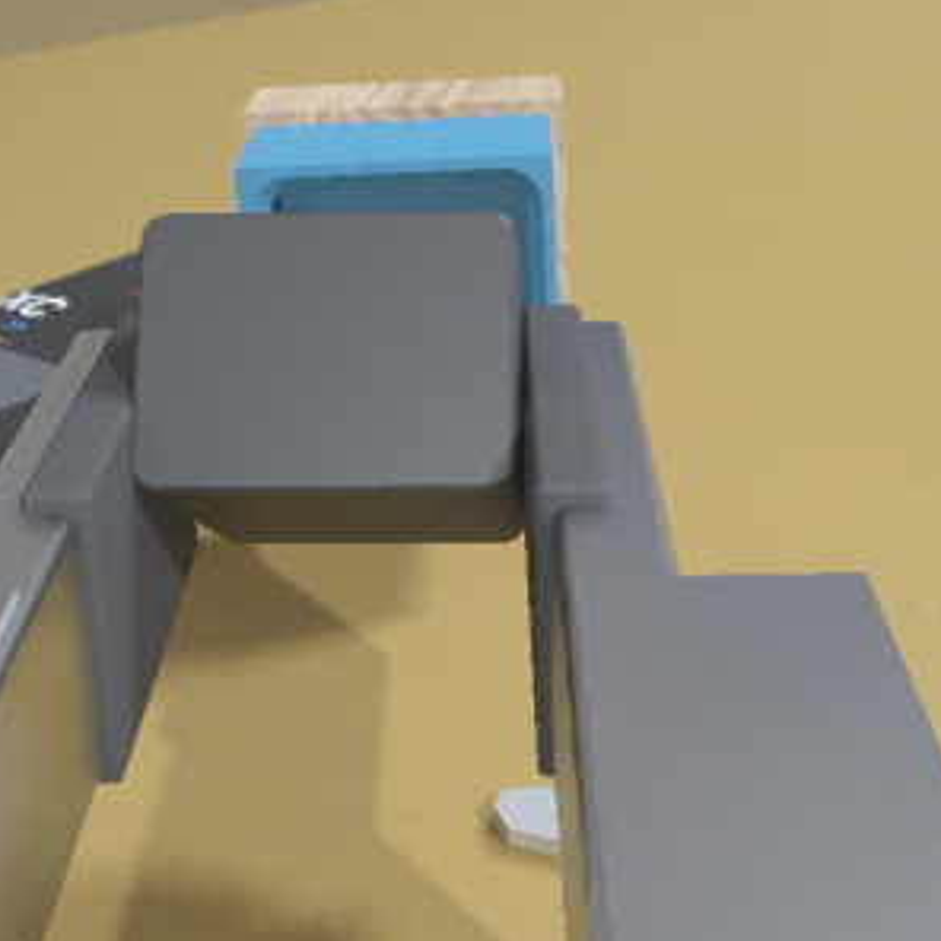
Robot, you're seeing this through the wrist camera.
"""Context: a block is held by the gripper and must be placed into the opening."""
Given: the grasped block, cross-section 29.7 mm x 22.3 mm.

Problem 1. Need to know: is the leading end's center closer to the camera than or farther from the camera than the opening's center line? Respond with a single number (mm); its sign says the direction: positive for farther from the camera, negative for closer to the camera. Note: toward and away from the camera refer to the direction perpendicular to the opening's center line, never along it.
0
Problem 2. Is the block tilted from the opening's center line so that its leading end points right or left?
Right
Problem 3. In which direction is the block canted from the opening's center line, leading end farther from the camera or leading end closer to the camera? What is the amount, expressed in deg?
33° farther
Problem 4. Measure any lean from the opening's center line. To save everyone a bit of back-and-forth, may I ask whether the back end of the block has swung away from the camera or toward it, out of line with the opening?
Toward
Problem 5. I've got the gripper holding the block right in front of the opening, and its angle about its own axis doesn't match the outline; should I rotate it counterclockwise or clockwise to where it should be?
Rotate it 2° counterclockwise.
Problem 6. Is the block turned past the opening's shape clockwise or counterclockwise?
clockwise
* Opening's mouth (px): (401, 283)
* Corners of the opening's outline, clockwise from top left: (264, 194), (525, 183), (533, 369), (282, 379)
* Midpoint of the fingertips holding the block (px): (356, 430)
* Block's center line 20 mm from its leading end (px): (346, 386)
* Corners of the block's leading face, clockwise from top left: (225, 319), (526, 317), (526, 544), (216, 544)
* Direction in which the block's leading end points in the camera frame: [0.05, 0.22, 0.97]
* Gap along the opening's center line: 43 mm
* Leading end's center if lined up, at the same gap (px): (374, 426)
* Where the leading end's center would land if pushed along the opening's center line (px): (399, 286)
